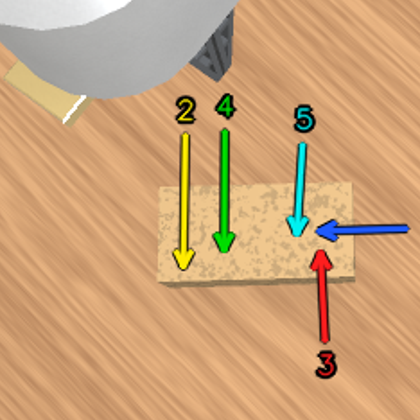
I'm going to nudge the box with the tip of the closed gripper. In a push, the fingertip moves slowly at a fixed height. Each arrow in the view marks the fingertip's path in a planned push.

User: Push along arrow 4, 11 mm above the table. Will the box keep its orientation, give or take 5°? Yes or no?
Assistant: No
